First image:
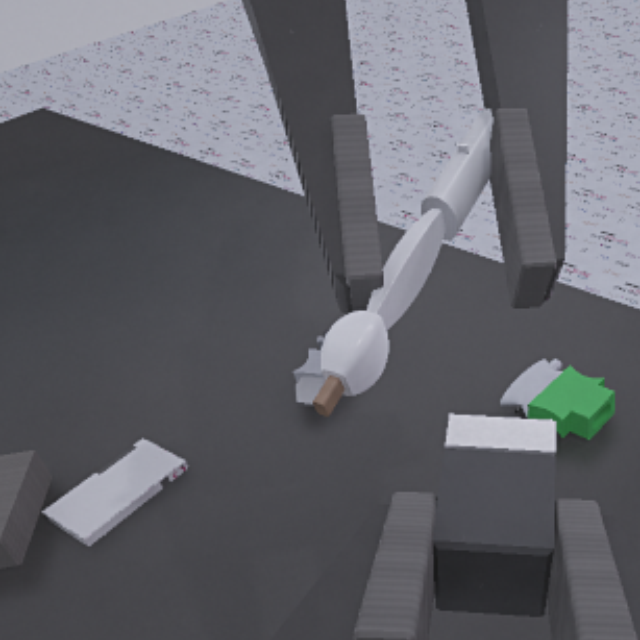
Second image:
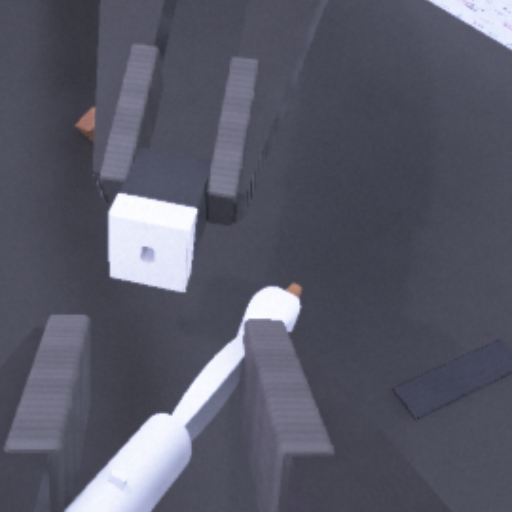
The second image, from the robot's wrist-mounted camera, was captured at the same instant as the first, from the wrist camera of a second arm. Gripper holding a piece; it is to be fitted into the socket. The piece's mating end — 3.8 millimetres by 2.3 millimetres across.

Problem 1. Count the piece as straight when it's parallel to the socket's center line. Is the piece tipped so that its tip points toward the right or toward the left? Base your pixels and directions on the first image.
Its tip points toward the left.
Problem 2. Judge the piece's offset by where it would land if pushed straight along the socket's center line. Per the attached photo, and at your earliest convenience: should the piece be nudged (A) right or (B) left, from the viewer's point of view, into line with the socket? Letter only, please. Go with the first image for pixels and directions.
A
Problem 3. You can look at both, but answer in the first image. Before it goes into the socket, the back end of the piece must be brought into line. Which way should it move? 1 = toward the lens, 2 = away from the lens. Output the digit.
2
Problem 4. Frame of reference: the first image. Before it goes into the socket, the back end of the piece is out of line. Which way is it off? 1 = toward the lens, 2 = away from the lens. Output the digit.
1
